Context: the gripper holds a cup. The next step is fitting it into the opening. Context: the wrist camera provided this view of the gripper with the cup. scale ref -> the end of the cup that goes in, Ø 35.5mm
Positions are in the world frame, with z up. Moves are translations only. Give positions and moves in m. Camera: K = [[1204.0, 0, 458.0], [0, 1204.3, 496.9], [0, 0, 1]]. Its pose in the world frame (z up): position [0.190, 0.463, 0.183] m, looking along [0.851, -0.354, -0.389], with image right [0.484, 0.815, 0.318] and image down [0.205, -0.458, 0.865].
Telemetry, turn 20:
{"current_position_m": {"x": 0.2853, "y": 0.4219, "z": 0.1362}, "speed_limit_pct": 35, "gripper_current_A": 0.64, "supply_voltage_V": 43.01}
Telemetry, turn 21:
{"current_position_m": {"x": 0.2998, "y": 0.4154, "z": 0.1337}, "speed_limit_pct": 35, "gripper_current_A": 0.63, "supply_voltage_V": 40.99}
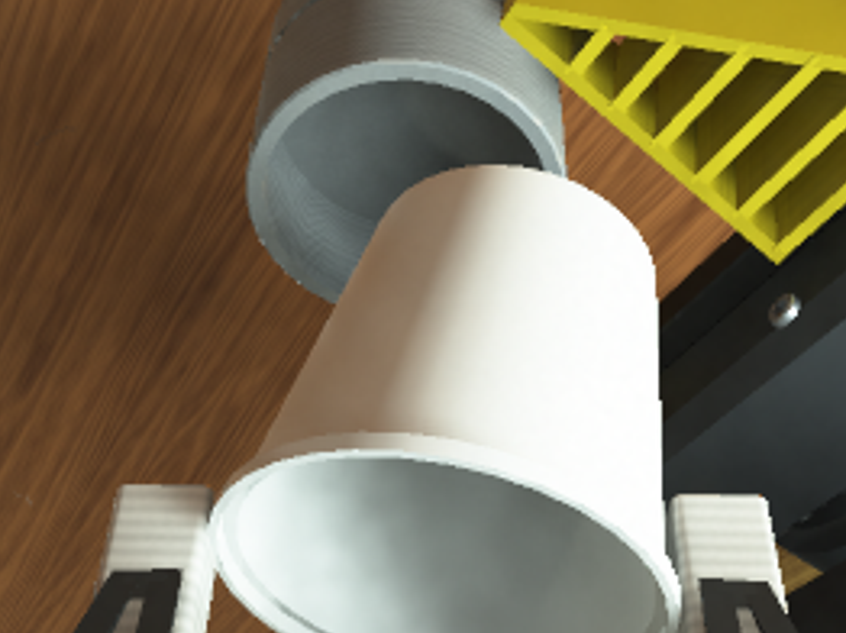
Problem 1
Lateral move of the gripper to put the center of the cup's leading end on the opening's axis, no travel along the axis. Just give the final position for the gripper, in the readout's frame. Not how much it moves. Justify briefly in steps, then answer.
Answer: Now at {"x": 0.2998, "y": 0.4154, "z": 0.1337}
Move by {"x": -0.0060, "y": -0.0116, "z": -0.0042}
x: 0.2998 - 0.0060 = 0.2938
y: 0.4154 - 0.0116 = 0.4038
z: 0.1337 - 0.0042 = 0.1295
Answer: {"x": 0.2938, "y": 0.4038, "z": 0.1295}
